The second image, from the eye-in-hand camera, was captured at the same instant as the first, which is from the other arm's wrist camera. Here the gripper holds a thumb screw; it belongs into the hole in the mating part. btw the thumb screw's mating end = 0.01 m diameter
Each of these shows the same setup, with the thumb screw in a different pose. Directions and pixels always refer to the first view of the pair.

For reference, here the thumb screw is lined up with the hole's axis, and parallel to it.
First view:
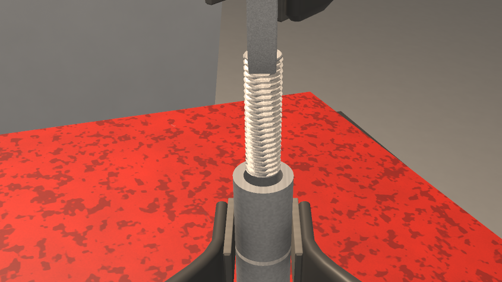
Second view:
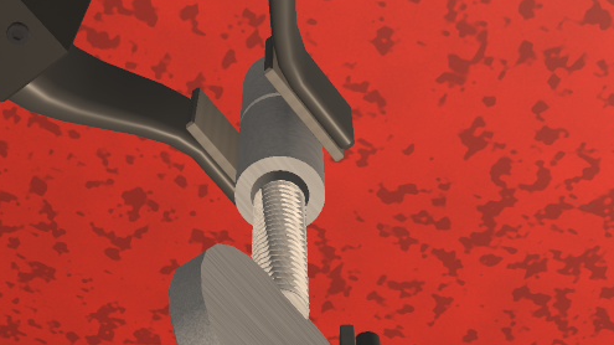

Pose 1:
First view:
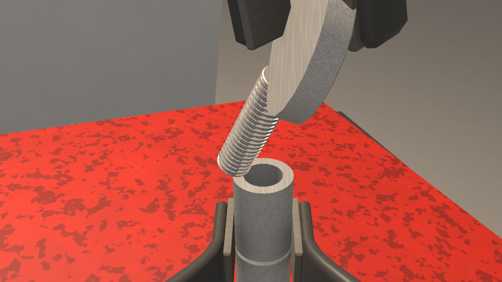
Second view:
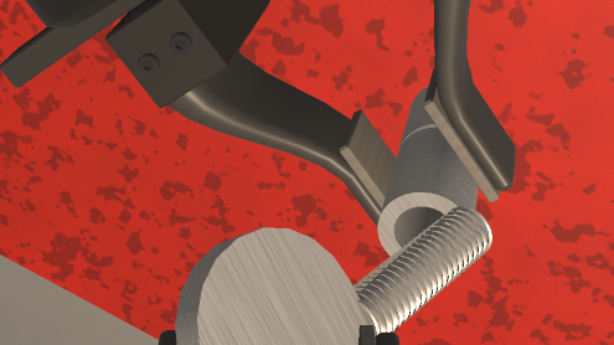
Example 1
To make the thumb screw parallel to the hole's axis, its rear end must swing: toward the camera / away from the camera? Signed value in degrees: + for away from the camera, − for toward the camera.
17

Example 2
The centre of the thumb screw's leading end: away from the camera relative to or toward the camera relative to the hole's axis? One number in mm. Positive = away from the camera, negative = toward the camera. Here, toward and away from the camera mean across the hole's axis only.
2.6

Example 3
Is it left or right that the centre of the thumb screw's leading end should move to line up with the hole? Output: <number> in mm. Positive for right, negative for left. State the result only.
8.5

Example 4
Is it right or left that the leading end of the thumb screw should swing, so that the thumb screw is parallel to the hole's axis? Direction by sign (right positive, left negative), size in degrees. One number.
21

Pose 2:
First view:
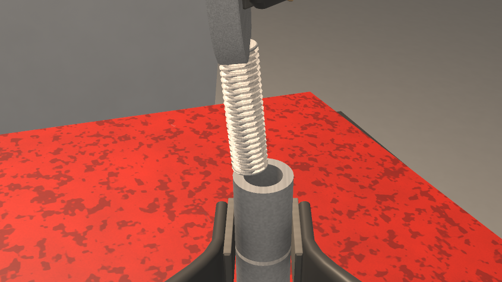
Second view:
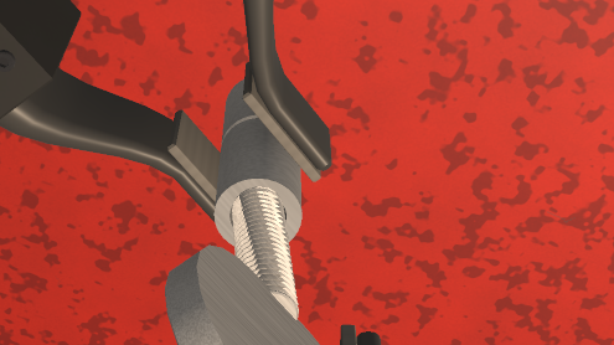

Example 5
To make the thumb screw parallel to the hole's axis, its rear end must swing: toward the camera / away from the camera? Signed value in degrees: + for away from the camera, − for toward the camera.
-1

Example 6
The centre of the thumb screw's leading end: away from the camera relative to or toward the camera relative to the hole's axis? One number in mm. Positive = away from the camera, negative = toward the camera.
-4.3

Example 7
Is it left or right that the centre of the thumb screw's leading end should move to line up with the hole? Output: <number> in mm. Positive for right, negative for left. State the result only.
3.5

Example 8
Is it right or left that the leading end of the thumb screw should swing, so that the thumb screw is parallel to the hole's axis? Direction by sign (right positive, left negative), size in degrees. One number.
-4

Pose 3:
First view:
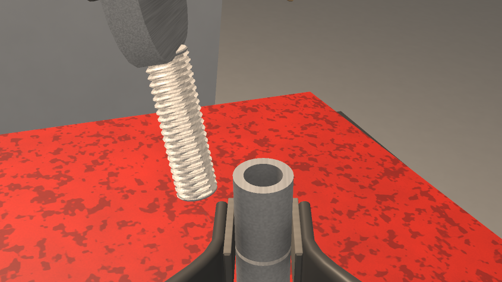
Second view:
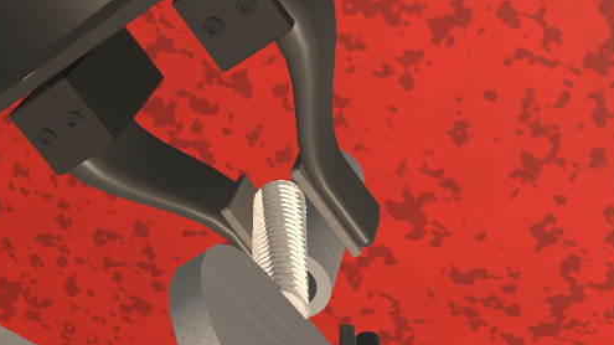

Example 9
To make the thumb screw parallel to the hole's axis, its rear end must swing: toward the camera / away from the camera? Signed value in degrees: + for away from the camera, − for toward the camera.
-9

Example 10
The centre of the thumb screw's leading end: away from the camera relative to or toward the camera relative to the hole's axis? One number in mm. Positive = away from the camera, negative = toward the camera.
-19.9

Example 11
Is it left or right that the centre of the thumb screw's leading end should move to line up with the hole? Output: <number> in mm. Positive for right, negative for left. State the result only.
17.0

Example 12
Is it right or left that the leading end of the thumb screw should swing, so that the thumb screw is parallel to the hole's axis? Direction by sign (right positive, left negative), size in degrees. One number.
-8

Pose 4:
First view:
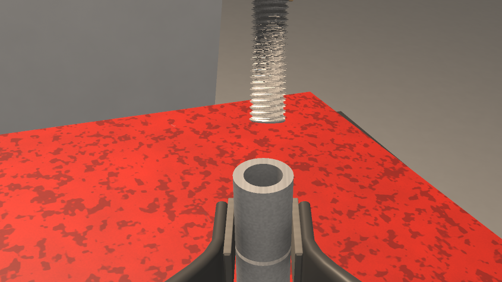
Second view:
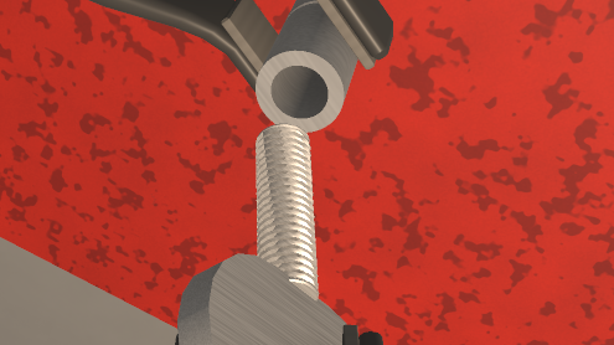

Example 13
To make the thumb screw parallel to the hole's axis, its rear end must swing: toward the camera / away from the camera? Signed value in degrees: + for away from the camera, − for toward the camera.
-22

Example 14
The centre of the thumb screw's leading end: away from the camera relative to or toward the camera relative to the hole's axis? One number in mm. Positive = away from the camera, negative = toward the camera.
1.5

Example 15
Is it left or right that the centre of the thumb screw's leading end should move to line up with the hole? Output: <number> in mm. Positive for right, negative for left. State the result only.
-1.1

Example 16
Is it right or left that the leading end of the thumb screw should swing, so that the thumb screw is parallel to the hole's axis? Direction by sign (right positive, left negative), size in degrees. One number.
1
